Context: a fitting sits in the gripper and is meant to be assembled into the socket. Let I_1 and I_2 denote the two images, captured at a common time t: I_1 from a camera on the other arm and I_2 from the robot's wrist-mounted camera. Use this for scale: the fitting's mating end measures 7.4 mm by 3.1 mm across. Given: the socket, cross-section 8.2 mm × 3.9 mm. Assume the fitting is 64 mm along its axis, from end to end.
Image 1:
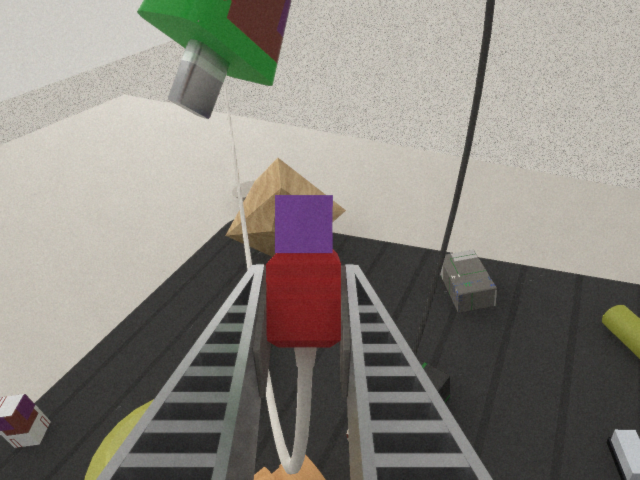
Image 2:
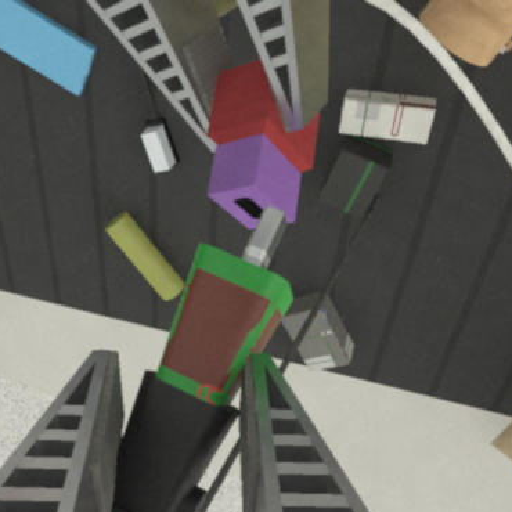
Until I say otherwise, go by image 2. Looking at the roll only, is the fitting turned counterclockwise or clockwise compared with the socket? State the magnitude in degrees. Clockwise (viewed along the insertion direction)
clockwise, 29°

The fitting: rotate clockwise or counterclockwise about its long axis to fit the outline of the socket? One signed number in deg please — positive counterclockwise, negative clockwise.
29

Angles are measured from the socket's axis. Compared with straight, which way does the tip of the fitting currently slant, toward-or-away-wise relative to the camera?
Toward the camera

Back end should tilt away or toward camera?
toward

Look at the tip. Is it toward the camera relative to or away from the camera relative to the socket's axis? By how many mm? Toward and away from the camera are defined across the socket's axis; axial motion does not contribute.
toward, 24 mm

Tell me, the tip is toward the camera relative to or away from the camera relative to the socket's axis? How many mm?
toward, 24 mm

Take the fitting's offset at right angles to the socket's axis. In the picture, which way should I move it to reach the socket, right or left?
left

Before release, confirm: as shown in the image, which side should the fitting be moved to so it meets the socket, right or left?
Left

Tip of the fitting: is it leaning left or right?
Right.

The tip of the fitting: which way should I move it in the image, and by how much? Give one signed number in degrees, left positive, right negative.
16°

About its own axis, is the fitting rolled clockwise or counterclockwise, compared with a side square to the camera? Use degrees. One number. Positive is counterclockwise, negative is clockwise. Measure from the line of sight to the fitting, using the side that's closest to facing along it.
10

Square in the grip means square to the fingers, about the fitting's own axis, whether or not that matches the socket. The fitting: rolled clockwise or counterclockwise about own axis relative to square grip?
counterclockwise
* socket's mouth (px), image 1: (305,195)
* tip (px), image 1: (188,109)
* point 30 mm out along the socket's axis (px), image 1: (304,38)
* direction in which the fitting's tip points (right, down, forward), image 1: [-0.36, 0.93, 0.04]
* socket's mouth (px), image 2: (251,208)
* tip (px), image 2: (276,214)
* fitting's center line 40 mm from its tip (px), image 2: (161,462)
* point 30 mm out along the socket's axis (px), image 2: (227,360)
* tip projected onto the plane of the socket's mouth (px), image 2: (288,138)
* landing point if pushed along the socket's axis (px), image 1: (190,193)
